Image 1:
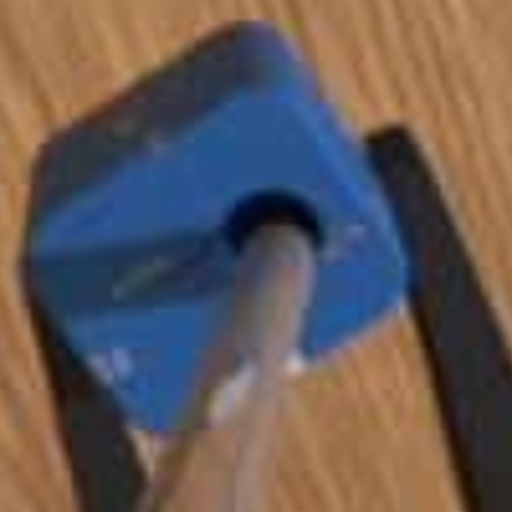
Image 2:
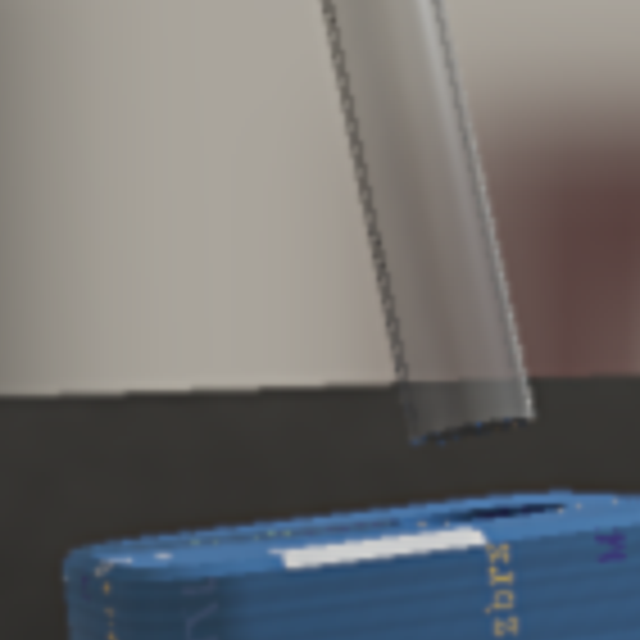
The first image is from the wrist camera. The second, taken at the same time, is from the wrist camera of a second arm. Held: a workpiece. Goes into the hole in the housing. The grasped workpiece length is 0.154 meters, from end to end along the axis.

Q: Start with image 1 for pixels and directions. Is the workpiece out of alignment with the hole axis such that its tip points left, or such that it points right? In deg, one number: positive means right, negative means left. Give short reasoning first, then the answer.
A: Tip at [278, 261]
50 mm back along its center line: [238, 381]
If it were straight, that would be at [309, 434]
The difference has a component of 60.8 px left
At about 11.26 px/mm, that's 60.8 / 11.26 = 5.4 mm
Its back end leans asin(5.4 / 50) = 6° that way, so its tip points right
Answer: 6
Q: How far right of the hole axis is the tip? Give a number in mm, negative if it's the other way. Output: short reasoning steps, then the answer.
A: Tip at [278, 261], hole at [272, 239]
Gap along the axis ≈ 5.4 mm
Pushed straight in, it lands at [275, 246]
Its miss has a component of 2.2 px right
Scale that way ≈ 9.22 px/mm
Offset = 2.2 / 9.22 = 0.2 mm
Answer: 0.2
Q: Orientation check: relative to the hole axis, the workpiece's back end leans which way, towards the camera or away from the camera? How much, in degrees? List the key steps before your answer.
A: Tip at [278, 261]
50 mm back along its center line: [238, 381]
If it were straight, that would be at [309, 434]
The difference has a component of 60.9 px towards the camera
At about 10.5 px/mm, that's 60.9 / 10.5 = 5.8 mm
Its back end leans asin(5.8 / 50) = 7° that way, so its tip points away from the camera
Answer: towards, 7 degrees
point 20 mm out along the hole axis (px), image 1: [282, 298]
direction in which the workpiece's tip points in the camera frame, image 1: [0.22, -0.16, 0.96]
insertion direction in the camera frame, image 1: [0.09, -0.25, 0.96]
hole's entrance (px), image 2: [478, 514]
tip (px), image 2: [472, 430]
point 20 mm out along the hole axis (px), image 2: [445, 204]
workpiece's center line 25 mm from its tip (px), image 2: [394, 58]
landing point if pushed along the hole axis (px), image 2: [481, 514]
